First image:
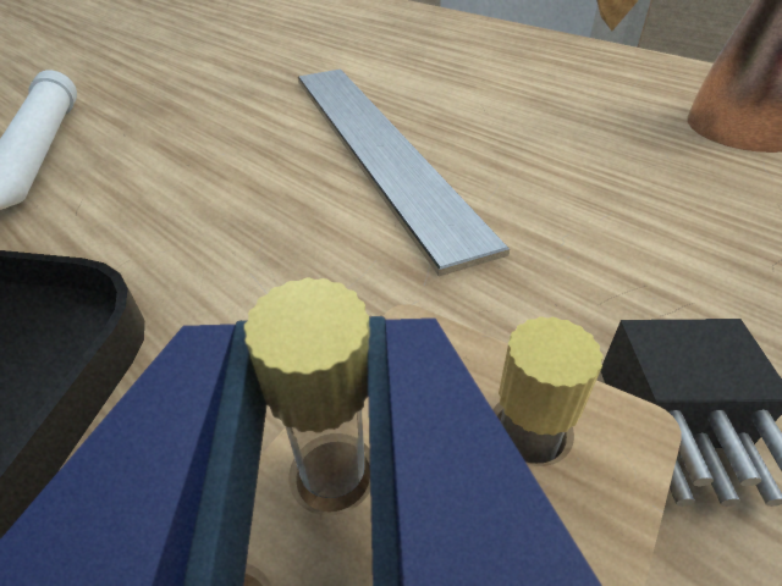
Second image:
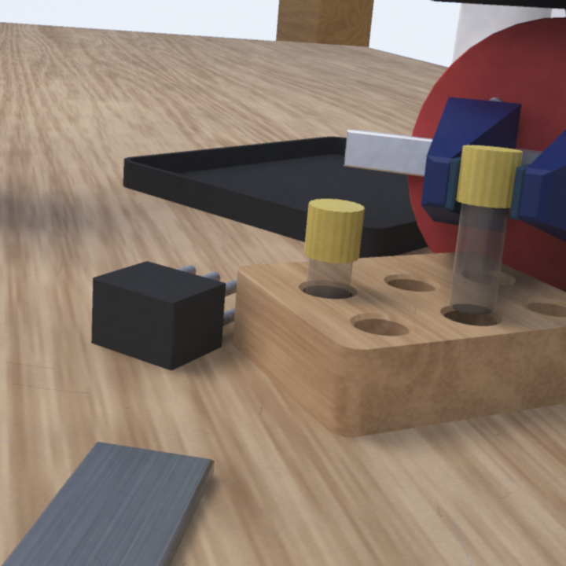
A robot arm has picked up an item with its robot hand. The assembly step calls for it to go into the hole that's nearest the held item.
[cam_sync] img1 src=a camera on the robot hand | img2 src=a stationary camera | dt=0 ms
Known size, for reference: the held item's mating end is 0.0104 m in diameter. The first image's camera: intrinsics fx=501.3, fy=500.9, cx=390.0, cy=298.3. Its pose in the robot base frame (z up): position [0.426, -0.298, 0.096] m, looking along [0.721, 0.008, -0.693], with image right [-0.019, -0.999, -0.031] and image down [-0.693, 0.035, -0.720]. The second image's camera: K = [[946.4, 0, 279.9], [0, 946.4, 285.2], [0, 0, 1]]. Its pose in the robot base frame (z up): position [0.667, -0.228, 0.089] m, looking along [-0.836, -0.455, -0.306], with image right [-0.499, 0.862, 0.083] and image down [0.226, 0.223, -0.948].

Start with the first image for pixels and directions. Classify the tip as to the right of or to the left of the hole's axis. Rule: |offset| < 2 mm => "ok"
ok

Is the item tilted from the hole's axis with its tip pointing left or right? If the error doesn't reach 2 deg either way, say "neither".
neither

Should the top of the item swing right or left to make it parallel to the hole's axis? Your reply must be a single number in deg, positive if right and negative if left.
-1.2

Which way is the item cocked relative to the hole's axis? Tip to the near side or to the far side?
far side

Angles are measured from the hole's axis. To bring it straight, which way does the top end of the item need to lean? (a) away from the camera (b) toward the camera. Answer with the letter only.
a
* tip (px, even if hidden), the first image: (332, 467)
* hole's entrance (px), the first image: (332, 471)
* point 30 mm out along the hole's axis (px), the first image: (305, 351)
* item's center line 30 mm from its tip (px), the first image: (313, 358)
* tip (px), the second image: (471, 308)
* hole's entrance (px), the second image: (471, 315)
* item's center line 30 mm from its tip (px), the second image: (488, 178)
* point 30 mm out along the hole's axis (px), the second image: (490, 186)
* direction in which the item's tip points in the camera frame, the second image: [-0.08, 0.97, 0.23]
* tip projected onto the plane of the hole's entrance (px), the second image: (470, 315)
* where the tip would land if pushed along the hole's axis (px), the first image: (333, 472)

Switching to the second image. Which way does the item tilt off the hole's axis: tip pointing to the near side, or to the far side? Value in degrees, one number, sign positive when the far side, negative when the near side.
-4.5

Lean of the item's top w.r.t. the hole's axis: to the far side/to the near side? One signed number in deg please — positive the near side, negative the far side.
-4.5

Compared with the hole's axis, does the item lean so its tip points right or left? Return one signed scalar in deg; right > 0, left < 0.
1.2

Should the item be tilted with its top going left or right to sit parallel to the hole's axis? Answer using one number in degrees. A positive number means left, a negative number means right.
-1.2
